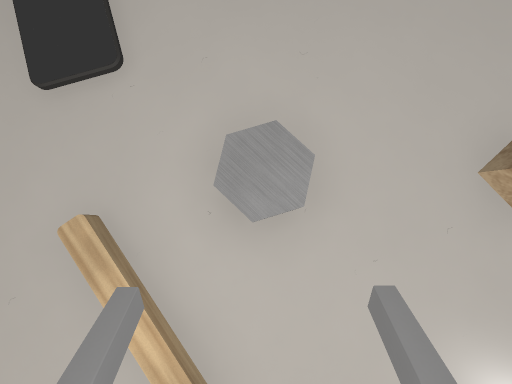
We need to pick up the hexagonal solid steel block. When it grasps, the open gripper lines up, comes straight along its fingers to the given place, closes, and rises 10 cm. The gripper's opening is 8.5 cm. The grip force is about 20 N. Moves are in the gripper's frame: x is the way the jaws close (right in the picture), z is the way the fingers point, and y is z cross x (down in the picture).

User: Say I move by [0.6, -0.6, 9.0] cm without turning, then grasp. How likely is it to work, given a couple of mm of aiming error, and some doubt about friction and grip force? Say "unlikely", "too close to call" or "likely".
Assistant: too close to call
